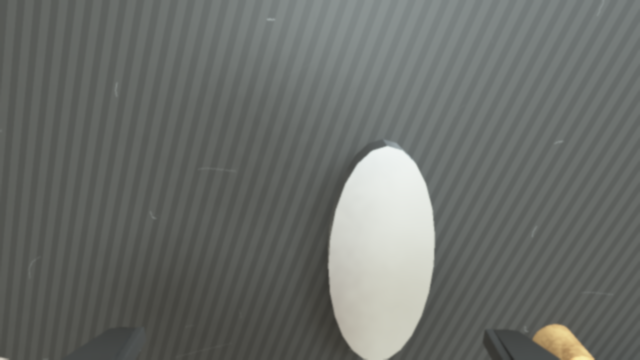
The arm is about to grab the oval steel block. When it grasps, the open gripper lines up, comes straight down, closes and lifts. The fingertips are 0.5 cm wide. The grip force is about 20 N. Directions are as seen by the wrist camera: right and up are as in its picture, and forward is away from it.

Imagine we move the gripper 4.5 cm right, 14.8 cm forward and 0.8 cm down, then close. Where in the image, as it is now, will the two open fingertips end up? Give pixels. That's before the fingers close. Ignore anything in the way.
(309, 259) and (458, 260)

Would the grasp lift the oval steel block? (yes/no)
yes
